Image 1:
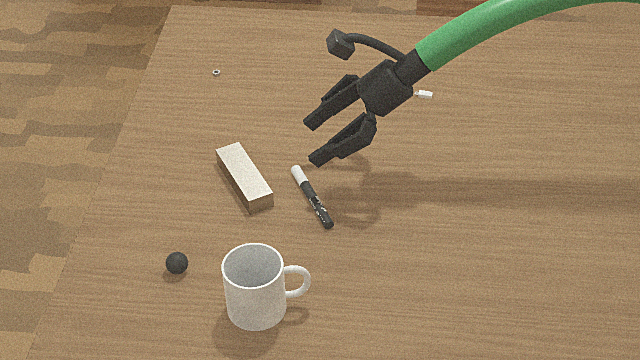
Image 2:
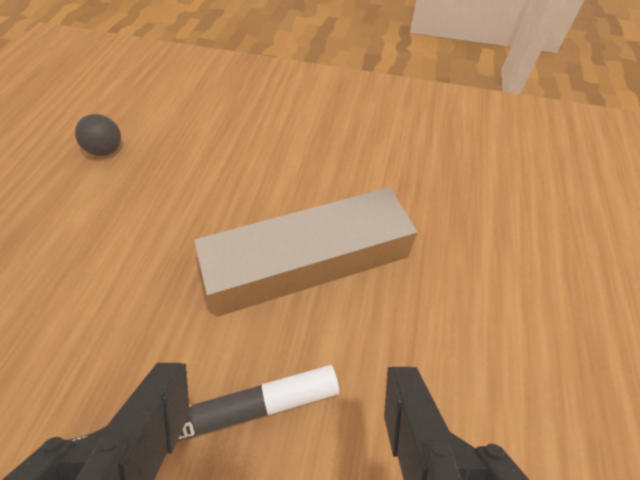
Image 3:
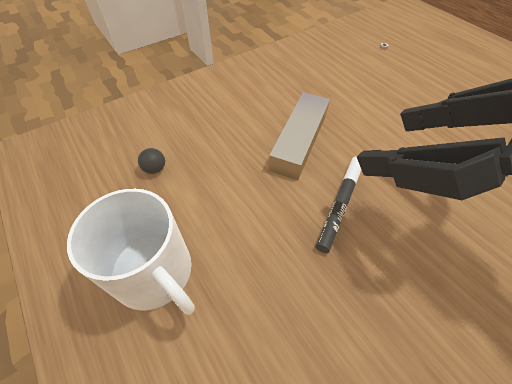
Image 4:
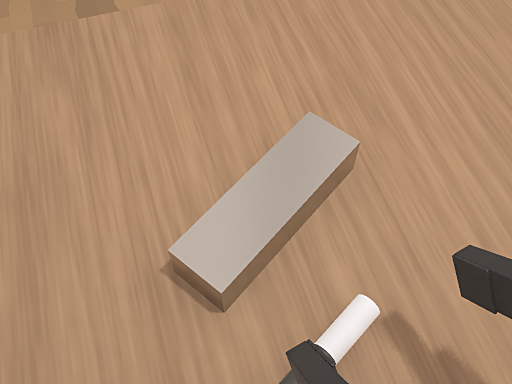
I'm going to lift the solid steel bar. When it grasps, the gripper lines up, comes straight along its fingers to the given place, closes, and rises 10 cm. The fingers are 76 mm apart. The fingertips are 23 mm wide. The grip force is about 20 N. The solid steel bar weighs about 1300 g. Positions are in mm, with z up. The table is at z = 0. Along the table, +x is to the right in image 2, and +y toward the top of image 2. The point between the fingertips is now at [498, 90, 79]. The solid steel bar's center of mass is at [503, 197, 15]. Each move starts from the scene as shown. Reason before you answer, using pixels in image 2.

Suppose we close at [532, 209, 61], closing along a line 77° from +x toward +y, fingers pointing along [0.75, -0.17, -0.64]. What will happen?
Open fingertips: [342, 241] and [365, 147]
Their height above the table: 61 mm
Way in: clear.
Between the pads: nothing. They close 28 mm to the side of it.
Answer: The fingers miss it, and close on air.

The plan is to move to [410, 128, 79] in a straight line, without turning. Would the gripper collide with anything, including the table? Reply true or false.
Path of the gripper's tip: [287, 390] to [89, 298]
Height above the table: 79 mm to 79 mm
Nothing is in the way.
Answer: false

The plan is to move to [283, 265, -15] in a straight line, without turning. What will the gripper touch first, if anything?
Path of the gripper's tip: [287, 390] to [38, 197]
Height above the table: 79 mm to -15 mm
After 126 mm, a finger hits the solid steel bar at [218, 291].
Answer: The solid steel bar

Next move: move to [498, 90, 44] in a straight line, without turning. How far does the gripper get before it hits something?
Path of the gripper's tip: [287, 390] to [290, 410]
Height above the table: 79 mm to 44 mm
Nothing is in the way.
Answer: All the way
